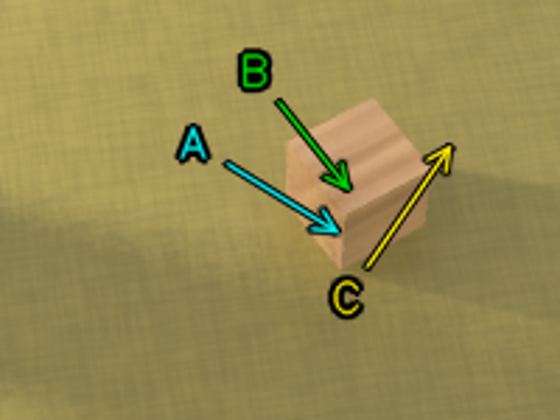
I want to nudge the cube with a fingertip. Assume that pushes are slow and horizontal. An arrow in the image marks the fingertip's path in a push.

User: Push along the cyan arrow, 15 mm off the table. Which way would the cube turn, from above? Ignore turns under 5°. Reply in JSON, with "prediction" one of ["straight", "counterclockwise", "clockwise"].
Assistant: {"prediction": "counterclockwise"}
